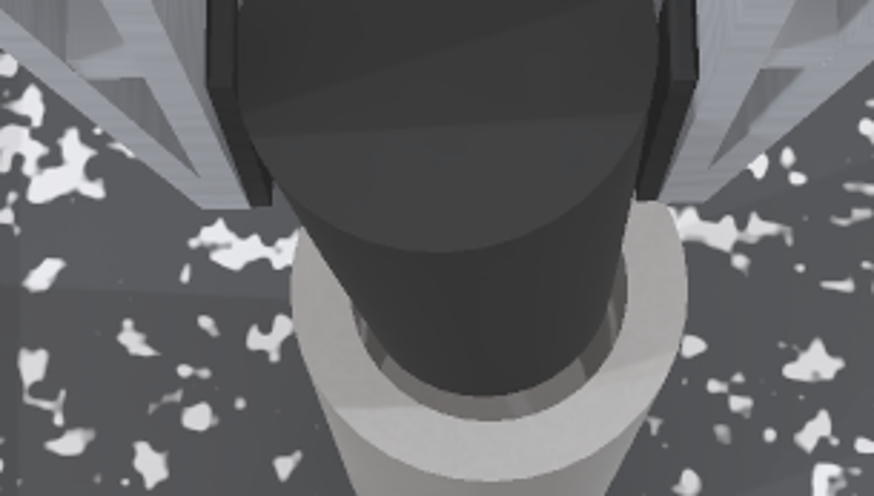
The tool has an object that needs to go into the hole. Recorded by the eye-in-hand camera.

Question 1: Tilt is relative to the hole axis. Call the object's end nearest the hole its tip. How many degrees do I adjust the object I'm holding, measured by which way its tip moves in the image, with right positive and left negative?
-4.1°
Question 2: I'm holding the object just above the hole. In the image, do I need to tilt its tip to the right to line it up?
No
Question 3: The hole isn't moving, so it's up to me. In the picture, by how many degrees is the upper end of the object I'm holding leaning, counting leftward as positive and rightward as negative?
4.1°
